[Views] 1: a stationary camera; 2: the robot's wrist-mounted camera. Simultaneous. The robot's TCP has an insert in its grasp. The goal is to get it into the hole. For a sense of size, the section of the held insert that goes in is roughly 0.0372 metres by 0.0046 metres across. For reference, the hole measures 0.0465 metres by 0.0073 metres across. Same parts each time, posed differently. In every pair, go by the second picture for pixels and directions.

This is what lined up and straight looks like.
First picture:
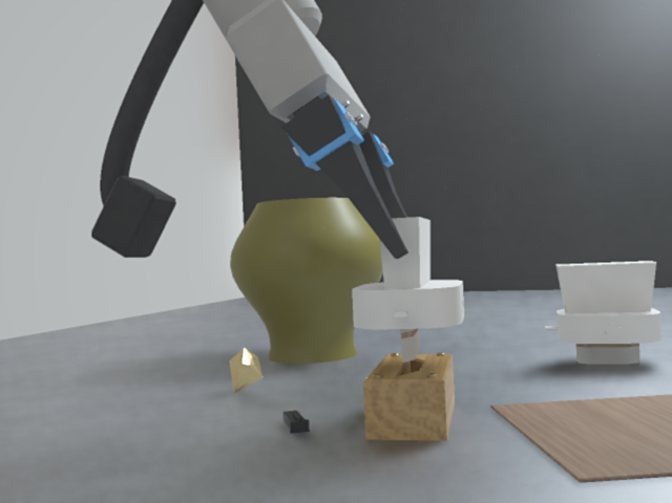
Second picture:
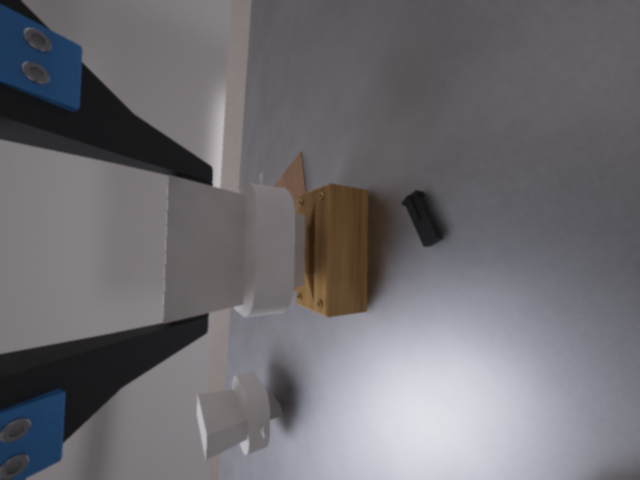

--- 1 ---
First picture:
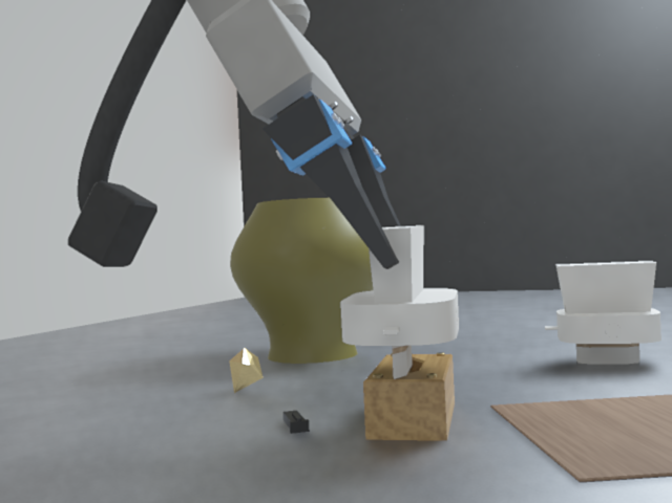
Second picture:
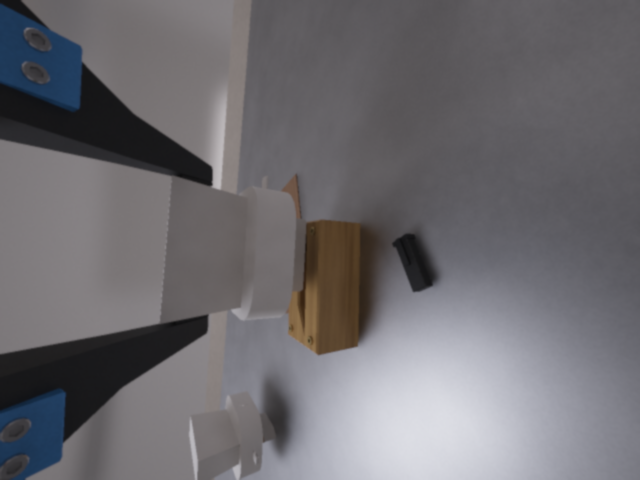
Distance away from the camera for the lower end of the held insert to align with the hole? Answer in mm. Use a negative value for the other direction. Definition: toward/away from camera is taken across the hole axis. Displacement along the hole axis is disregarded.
3.2
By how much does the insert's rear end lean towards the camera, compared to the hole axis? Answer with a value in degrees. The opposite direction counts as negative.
0.0
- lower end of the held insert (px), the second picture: (302, 254)
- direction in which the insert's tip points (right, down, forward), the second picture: [0.86, 0.07, 0.51]
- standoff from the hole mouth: 0.9 mm

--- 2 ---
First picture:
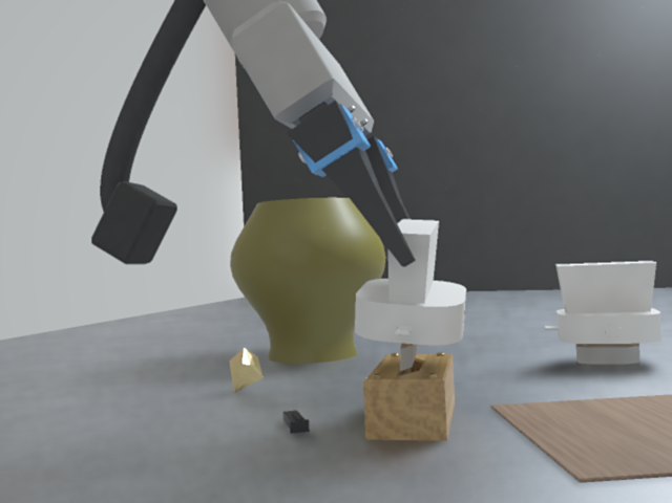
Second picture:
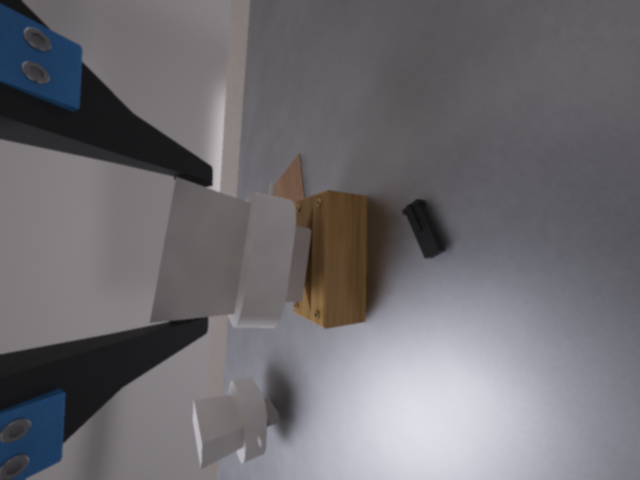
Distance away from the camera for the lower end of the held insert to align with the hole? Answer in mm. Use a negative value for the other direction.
1.5
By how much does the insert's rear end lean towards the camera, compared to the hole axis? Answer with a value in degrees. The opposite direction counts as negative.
-5.5
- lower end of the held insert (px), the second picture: (305, 264)
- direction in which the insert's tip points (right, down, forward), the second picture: [0.90, 0.15, 0.42]
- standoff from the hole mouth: 2.1 mm

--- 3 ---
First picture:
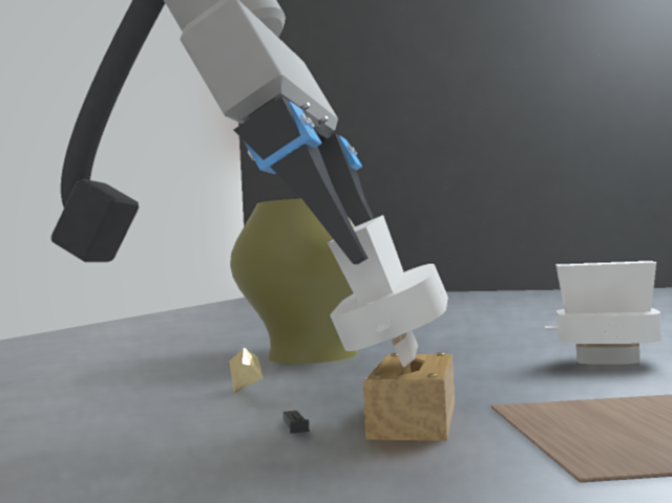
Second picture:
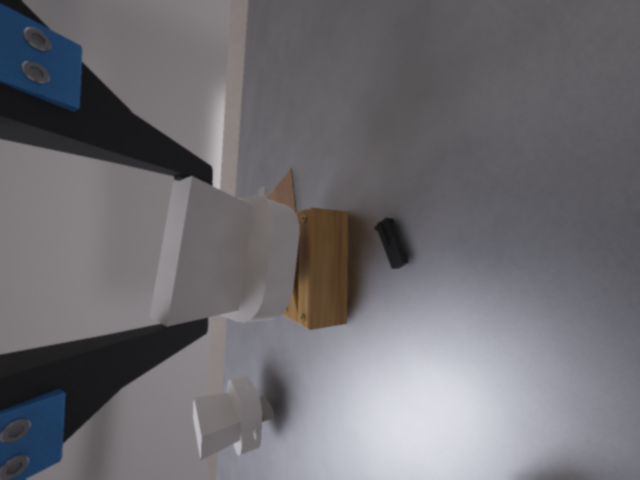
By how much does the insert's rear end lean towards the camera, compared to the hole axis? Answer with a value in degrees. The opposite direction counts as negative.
20.0
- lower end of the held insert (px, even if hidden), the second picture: (286, 262)
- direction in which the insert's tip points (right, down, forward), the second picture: [0.63, 0.15, 0.76]
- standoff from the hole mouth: 5.7 mm
